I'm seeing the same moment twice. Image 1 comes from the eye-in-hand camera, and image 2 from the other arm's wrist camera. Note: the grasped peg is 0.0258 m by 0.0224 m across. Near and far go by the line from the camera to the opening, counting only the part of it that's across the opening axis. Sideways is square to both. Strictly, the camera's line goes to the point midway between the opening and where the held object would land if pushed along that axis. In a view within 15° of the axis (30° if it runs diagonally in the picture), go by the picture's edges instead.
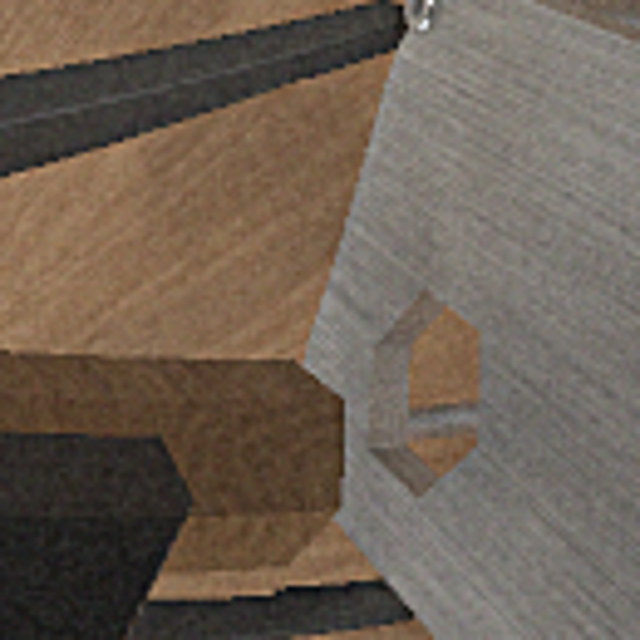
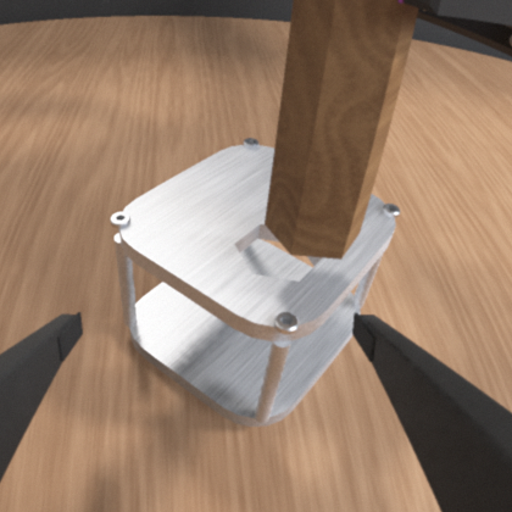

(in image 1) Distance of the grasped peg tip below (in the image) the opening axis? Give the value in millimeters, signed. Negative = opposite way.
7

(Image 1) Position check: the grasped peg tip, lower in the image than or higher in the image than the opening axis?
lower

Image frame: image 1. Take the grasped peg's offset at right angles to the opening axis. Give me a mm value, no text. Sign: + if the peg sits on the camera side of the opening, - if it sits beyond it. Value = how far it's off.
-6

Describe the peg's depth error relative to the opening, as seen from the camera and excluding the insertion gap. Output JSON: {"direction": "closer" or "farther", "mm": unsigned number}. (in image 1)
{"direction": "farther", "mm": 6}

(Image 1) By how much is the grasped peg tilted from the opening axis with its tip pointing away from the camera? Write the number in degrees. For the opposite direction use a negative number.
0

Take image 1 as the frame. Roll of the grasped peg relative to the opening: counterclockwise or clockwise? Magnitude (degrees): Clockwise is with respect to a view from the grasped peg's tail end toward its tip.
6° counterclockwise

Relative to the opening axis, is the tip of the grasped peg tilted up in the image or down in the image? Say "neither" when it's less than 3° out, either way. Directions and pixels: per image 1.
neither

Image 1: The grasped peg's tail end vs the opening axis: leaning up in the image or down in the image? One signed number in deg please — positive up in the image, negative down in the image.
1

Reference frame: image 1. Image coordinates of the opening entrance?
x=422, y=394

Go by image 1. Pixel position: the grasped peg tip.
x=294, y=462

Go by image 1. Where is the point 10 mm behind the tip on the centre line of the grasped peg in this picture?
x=219, y=464

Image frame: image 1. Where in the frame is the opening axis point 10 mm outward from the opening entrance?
x=352, y=398

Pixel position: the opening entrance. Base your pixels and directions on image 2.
x=278, y=250

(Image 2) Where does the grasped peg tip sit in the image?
x=312, y=230

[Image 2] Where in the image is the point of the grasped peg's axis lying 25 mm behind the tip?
x=330, y=148

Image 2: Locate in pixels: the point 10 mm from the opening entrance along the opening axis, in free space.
x=283, y=224

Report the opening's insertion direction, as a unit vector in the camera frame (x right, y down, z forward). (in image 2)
[-0.07, 0.69, 0.72]

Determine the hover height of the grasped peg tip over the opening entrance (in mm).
14

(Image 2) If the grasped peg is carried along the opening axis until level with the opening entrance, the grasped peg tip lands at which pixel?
x=303, y=268

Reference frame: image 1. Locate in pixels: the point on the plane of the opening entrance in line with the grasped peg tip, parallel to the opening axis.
x=392, y=455
